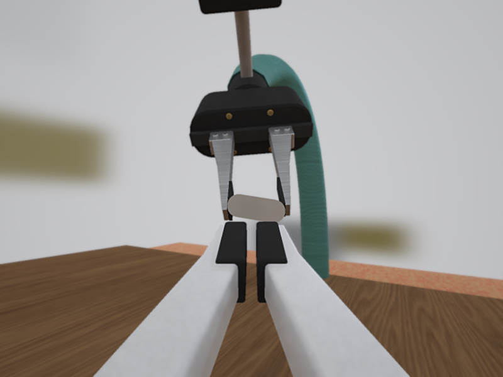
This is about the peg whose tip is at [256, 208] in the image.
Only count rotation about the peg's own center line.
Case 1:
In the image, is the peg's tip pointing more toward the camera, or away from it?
toward
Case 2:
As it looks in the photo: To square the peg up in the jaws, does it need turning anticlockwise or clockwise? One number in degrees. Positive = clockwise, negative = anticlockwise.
-13
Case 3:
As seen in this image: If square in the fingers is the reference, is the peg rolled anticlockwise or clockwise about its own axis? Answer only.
clockwise
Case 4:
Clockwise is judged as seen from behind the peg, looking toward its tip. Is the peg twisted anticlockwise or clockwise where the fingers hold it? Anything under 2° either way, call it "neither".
anticlockwise
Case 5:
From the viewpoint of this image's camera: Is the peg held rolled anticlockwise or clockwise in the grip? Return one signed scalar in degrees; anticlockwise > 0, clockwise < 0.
-13
